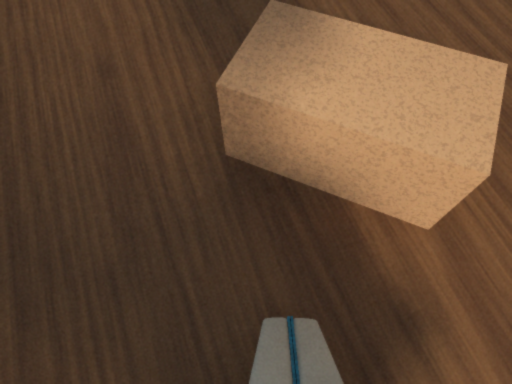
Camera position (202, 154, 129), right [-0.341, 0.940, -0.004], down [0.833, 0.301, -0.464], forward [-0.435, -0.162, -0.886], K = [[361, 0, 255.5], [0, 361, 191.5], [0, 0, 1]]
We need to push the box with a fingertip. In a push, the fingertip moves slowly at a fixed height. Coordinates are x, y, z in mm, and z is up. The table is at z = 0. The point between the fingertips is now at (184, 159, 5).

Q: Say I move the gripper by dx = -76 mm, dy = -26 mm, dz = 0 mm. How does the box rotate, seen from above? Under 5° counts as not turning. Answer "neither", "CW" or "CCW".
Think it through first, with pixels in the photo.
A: The push goes from (289, 326) to (284, 127).
In the photo, it goes mostly up.
The center of mass is at (349, 114). Projected to the push's height, it's at (341, 139).
The push's line passes left of the center of mass.
Pushing up, left of the center of mass, turns it clockwise.
Answer: CW

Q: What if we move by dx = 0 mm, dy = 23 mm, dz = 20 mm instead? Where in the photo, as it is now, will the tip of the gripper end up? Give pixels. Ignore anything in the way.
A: (377, 347)
